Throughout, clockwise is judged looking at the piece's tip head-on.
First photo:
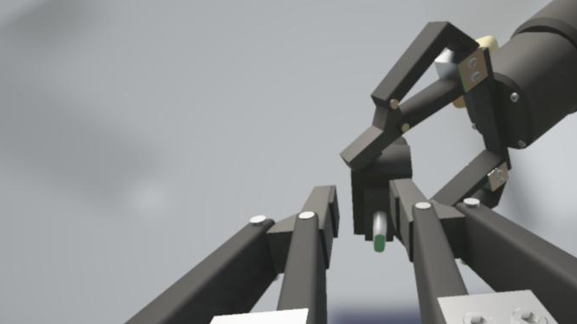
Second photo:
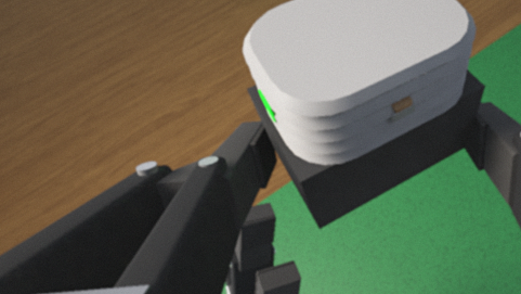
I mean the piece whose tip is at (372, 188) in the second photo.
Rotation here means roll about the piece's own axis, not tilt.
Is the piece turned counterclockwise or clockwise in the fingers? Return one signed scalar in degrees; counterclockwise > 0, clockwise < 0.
-27
